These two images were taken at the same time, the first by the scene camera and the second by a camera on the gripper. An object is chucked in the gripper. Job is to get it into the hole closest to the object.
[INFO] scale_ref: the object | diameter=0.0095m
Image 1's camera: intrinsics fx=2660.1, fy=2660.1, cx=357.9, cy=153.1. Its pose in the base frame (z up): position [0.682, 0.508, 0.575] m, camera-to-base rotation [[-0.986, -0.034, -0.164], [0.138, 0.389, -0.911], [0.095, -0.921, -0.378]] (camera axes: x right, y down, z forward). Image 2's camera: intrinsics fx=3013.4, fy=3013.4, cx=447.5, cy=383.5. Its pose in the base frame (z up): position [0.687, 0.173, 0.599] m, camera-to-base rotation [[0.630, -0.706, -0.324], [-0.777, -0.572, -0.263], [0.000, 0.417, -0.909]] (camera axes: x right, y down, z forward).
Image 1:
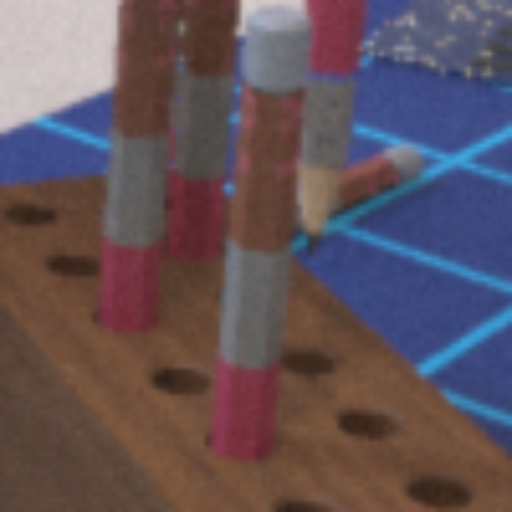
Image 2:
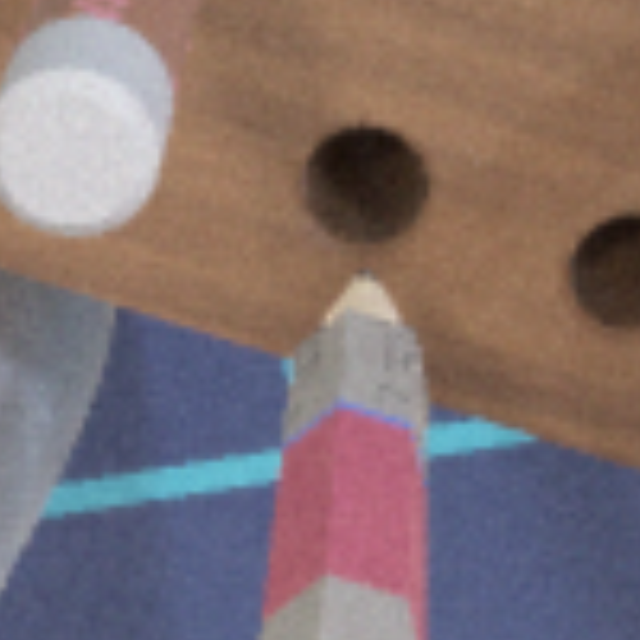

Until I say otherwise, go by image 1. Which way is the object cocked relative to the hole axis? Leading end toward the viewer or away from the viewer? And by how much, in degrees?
0°
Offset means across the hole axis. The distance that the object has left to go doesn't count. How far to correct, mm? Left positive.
-0.9 mm
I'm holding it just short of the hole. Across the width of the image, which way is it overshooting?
To the left.
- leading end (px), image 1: (311, 254)
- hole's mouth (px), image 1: (307, 358)
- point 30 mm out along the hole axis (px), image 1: (323, 190)
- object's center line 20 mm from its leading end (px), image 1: (322, 139)
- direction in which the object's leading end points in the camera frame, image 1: [-0.09, 0.92, 0.38]
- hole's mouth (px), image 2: (364, 189)
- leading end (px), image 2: (366, 274)
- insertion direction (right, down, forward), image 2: [0.00, -0.42, 0.91]
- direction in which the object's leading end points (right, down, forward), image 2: [0.00, -0.42, 0.91]
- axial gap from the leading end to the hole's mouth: 18.8 mm
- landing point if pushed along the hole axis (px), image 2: (372, 181)
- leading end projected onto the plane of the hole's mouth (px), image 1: (301, 358)
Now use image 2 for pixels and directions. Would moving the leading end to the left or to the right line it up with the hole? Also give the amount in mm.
left, 0.6 mm
